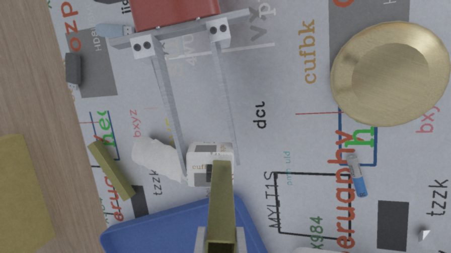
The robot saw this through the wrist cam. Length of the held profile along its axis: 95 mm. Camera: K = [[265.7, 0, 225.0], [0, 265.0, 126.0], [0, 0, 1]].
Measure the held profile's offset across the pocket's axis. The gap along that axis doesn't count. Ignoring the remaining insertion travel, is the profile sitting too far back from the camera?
No.
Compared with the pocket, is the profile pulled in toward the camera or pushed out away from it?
Pulled in
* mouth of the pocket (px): (215, 173)
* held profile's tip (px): (221, 168)
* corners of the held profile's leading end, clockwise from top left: (212, 159), (231, 160), (229, 177), (211, 176)
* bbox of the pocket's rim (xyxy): [205, 164, 225, 182]
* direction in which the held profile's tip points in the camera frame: [-0.01, -0.28, 0.96]
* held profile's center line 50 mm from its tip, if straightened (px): (221, 201)
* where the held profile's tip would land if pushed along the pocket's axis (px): (221, 167)
